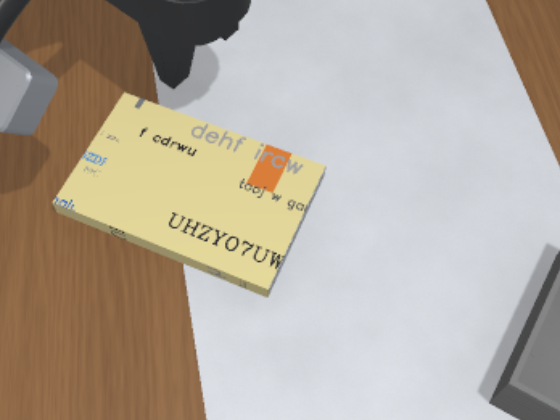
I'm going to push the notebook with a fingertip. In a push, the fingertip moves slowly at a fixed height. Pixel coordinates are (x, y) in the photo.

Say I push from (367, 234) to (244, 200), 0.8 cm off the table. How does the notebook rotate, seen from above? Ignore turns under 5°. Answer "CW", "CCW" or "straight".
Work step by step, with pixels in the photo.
In the photo, it goes mostly left.
The center of mass is at (191, 188).
The push's line passes through the center of mass.
Pushing left, through the center of mass, slides it with almost no turn.
Answer: straight
